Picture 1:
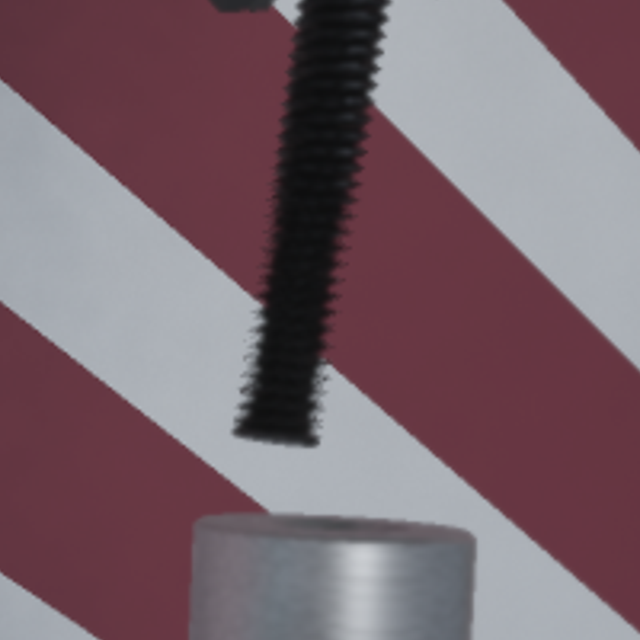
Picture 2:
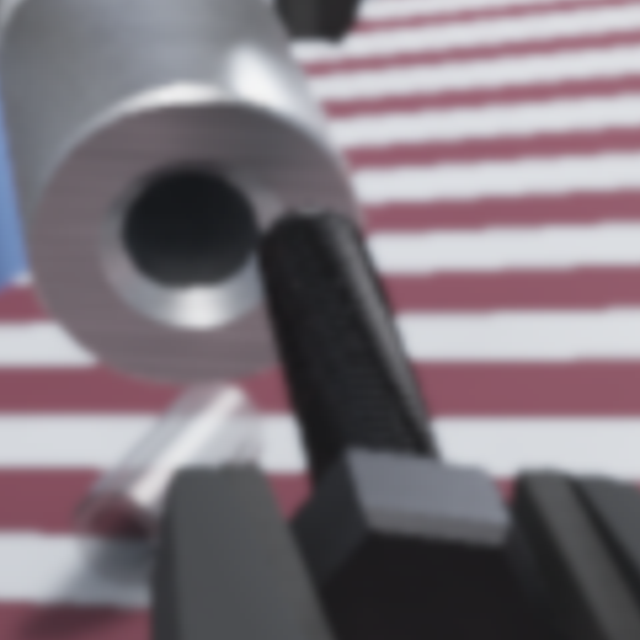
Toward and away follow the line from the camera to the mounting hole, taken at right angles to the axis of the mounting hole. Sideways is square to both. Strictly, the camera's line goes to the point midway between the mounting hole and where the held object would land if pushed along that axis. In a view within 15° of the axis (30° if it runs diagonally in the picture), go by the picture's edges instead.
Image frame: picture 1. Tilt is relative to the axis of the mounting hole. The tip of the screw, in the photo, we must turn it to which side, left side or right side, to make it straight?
right
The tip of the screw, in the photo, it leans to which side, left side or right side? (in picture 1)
left
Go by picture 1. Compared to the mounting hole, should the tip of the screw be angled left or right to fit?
Right.
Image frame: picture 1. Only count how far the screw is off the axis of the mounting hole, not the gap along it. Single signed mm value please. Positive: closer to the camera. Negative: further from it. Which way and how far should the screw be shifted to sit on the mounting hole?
-4.1
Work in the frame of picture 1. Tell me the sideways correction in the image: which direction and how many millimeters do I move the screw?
Right, 3.9 mm
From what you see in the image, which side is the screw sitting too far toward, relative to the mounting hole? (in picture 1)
The left
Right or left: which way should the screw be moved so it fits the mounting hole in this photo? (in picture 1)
right
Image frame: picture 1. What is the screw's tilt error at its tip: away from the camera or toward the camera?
The tip is off by 3.3° away from the camera.
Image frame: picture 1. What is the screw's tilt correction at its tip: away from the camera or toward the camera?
The tip needs 3.3° toward the camera.
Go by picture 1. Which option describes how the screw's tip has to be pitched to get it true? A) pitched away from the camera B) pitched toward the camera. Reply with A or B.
B
